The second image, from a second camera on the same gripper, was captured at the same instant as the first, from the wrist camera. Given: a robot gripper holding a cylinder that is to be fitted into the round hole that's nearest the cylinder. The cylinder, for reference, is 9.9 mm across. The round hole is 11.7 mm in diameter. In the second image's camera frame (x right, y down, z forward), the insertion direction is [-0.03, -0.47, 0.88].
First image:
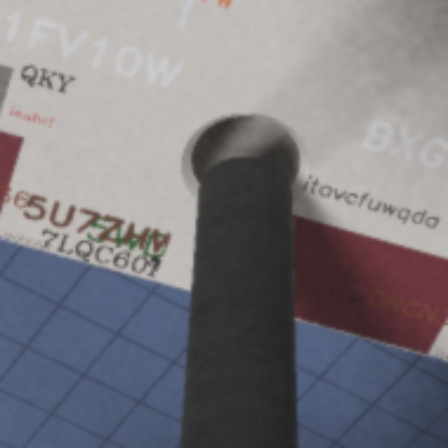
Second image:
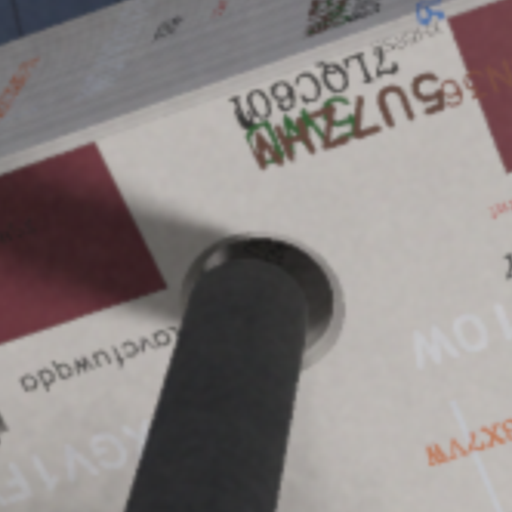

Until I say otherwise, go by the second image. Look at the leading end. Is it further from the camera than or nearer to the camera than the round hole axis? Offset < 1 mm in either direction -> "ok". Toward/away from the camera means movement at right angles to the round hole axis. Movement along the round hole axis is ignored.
ok
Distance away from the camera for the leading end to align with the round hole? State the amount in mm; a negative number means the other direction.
0.8
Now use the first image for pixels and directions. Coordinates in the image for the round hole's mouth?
(245, 167)
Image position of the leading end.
(245, 195)
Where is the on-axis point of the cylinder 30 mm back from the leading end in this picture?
(240, 399)
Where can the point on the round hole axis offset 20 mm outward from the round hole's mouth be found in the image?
(242, 288)
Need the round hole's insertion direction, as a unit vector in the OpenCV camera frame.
[0.02, -0.55, 0.84]
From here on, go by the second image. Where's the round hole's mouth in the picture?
(262, 306)
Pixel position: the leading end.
(248, 313)
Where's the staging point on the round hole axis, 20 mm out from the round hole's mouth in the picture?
(235, 426)
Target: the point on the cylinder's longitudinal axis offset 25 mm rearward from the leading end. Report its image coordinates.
(210, 474)
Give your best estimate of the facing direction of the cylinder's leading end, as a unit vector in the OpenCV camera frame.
[-0.03, -0.47, 0.88]
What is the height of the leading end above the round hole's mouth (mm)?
3.3 mm
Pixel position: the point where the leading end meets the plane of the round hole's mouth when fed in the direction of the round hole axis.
(252, 295)
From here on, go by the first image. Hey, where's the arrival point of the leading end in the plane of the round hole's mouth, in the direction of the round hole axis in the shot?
(245, 176)
